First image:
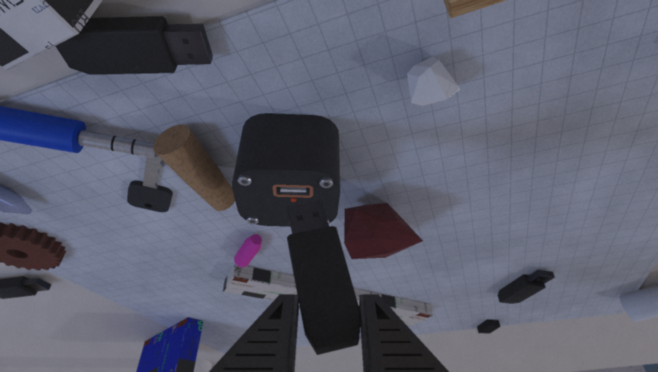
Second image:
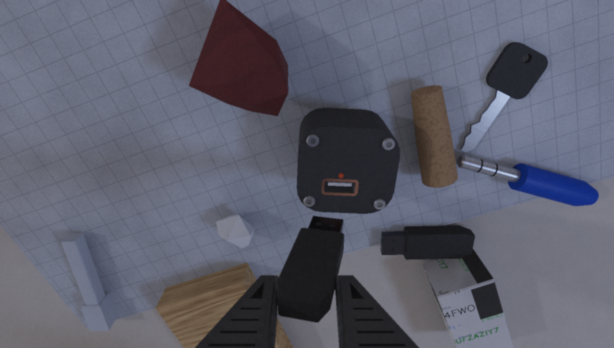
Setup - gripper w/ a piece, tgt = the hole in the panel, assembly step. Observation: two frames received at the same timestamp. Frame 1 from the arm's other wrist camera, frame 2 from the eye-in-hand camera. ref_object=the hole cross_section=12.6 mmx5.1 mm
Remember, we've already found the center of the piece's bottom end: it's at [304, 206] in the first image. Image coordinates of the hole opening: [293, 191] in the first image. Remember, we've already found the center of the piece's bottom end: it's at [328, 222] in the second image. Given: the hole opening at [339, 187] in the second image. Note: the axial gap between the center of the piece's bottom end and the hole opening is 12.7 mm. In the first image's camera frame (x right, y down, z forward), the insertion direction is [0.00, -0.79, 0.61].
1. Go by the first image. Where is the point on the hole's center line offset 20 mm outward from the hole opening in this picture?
[289, 237]

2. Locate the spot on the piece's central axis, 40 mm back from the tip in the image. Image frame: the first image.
[332, 323]

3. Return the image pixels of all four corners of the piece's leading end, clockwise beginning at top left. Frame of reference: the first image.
[286, 205], [322, 198], [322, 206], [287, 213]

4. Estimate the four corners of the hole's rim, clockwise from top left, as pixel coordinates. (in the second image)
[324, 181], [355, 182], [354, 193], [324, 192]

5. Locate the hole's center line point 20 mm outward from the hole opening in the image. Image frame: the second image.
[344, 212]

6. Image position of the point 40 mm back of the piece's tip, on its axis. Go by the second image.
[303, 294]

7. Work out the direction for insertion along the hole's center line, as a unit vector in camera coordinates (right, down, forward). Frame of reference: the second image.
[0.00, -0.42, 0.91]

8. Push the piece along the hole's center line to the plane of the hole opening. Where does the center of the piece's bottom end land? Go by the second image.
[326, 205]

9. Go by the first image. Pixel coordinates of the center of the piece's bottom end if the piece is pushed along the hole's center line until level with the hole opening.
[306, 176]

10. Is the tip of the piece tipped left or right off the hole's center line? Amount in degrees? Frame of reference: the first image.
Left, 13.0°

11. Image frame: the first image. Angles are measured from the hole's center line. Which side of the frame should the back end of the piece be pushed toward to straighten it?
Left

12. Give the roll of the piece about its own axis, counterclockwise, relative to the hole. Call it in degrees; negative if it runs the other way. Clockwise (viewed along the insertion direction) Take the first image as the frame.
2.7

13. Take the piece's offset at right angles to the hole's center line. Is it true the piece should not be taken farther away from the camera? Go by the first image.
No

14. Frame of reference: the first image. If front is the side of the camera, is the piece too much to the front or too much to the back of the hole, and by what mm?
Too much to the front, 9.1 mm.

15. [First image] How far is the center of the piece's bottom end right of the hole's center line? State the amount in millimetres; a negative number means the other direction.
4.4

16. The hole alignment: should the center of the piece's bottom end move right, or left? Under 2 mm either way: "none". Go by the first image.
Left

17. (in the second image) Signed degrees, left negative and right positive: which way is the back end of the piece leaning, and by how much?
-12.8°

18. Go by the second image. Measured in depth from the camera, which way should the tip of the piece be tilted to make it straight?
Toward the camera

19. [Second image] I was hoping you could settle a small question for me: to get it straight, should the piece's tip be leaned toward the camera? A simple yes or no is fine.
Yes
